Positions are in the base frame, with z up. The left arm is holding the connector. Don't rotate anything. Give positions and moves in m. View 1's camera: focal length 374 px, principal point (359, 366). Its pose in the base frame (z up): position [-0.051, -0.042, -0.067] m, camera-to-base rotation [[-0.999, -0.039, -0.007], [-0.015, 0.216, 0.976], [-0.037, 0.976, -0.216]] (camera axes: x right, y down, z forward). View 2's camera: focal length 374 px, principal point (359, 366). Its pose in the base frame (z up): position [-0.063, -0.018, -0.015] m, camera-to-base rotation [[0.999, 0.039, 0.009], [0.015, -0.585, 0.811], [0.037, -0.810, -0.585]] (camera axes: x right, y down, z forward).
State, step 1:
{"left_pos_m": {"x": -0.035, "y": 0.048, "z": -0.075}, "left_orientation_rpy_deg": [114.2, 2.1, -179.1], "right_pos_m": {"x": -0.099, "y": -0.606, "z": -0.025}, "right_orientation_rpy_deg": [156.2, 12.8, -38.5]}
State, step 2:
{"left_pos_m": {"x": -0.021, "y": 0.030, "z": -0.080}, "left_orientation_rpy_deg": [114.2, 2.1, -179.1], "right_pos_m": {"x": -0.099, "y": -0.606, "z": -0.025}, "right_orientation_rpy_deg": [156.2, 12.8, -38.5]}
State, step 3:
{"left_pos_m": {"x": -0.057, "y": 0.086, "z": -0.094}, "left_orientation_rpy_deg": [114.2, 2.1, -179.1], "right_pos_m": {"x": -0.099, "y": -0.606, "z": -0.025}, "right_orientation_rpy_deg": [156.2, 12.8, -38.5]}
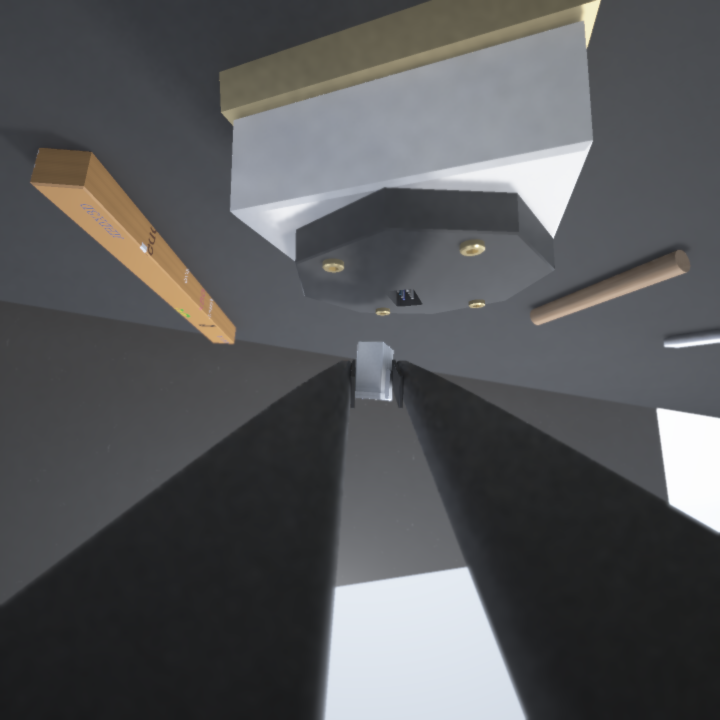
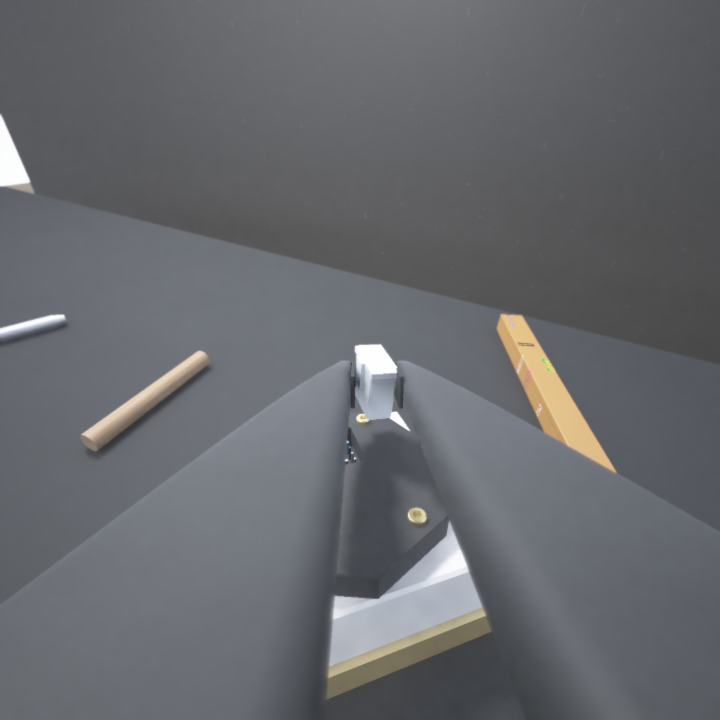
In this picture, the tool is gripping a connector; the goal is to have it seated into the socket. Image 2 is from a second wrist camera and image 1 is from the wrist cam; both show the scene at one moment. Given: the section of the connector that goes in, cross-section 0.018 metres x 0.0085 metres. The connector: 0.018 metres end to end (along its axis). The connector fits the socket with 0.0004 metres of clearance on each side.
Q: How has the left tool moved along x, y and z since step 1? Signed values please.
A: {"x": -0.022, "y": 0.038, "z": -0.019}
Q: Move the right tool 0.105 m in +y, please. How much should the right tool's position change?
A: {"x": 0.000, "y": 0.105, "z": 0.000}
